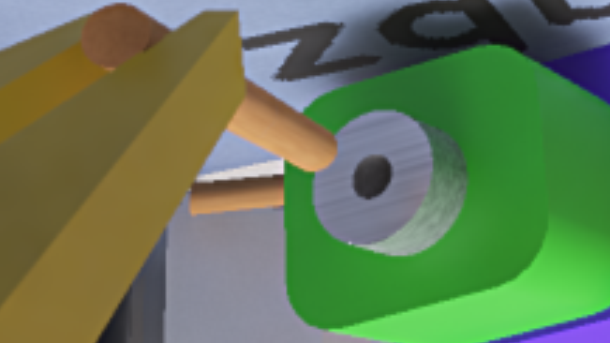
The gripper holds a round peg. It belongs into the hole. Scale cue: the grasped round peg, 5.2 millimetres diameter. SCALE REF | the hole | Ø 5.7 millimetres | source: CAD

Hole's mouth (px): (372,176)
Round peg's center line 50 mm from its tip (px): (174,68)
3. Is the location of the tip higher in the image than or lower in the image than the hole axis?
Higher
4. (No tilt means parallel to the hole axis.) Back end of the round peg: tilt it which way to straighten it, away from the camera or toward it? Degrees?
Away from the camera, 22°
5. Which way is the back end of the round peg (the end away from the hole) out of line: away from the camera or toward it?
Toward it
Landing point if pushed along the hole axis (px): (372,169)
